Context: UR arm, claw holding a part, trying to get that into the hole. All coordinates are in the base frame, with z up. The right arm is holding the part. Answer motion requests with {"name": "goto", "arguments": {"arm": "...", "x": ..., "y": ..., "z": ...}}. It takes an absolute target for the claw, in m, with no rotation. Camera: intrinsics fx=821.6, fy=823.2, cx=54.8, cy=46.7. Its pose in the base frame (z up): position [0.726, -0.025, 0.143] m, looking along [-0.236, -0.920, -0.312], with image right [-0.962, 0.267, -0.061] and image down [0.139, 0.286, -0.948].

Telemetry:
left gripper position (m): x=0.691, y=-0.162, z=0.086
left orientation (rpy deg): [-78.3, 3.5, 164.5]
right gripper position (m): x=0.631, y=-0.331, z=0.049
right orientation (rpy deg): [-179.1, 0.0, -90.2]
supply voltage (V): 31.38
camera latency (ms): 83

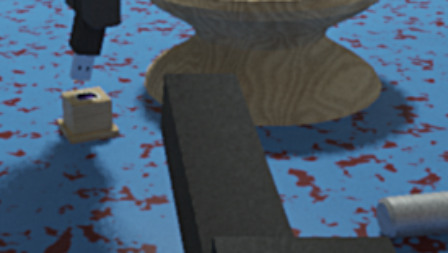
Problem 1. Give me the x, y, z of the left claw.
x=0.691, y=-0.162, z=0.086
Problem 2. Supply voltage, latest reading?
31.38 V
